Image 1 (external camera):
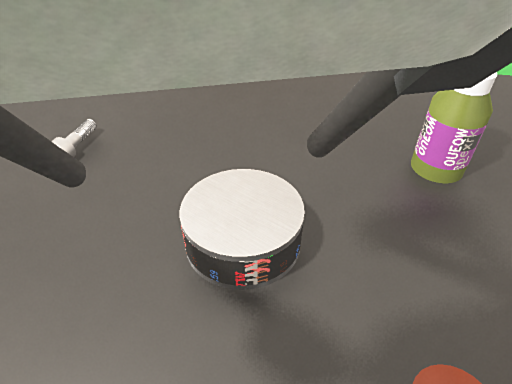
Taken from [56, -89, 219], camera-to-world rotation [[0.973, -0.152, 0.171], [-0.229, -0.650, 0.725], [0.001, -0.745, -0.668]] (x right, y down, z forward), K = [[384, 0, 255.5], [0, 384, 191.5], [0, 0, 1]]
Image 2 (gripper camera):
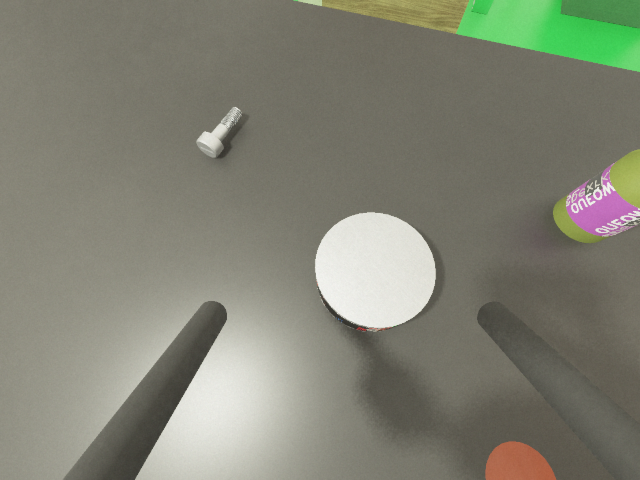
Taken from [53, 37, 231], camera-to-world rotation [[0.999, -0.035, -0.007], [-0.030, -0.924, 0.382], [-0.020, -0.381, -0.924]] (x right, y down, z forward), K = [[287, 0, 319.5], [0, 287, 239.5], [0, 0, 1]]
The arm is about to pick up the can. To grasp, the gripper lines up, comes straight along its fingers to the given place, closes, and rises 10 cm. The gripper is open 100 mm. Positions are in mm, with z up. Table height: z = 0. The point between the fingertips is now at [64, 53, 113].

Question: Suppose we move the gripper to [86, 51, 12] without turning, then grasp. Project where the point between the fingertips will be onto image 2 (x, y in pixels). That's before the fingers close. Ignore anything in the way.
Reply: [370, 335]

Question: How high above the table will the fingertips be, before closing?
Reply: 12 mm

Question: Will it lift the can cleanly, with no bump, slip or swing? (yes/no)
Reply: no

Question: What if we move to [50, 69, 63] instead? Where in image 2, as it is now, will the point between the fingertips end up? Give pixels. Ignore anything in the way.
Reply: [318, 298]

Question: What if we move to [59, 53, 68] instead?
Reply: [336, 325]
